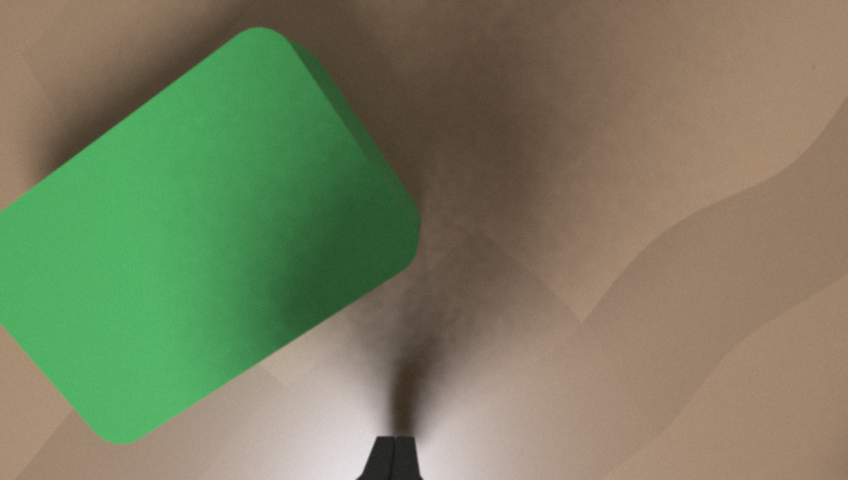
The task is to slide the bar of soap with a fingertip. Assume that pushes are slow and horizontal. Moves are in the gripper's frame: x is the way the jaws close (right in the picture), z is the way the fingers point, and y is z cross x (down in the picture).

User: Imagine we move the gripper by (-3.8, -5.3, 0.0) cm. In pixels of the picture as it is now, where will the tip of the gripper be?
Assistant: (249, 281)

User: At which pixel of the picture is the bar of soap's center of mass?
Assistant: (208, 240)

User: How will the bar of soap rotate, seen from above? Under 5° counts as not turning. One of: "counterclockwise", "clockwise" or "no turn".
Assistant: no turn
